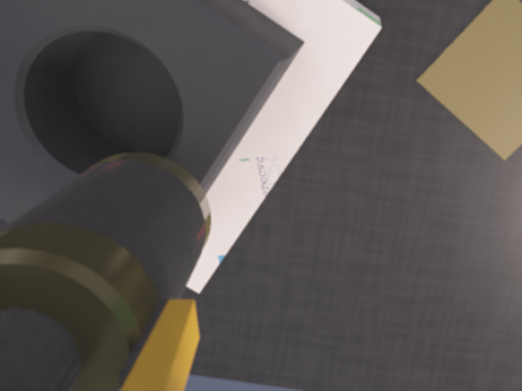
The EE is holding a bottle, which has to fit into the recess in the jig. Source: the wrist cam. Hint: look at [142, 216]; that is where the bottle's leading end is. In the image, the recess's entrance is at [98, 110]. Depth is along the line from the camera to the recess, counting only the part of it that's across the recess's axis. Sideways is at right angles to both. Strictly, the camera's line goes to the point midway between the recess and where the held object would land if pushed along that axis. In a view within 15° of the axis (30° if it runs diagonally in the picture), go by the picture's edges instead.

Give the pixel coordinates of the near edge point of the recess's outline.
[157, 65]

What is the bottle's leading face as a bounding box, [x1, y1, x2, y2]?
[78, 156, 205, 272]

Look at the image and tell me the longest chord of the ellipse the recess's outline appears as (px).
166

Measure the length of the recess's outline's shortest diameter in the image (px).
142

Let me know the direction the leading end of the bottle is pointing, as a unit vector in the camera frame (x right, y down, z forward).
[-0.08, -0.22, 0.97]

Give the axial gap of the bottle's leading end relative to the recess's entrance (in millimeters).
13.8

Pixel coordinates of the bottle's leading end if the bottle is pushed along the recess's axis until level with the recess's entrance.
[159, 198]

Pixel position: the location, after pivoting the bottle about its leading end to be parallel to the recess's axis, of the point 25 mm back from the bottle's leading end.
[103, 256]

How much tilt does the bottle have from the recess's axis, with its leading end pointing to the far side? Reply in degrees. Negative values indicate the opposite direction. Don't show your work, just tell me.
6.7

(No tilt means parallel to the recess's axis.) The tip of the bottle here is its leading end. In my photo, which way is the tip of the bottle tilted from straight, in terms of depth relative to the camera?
Away from the camera
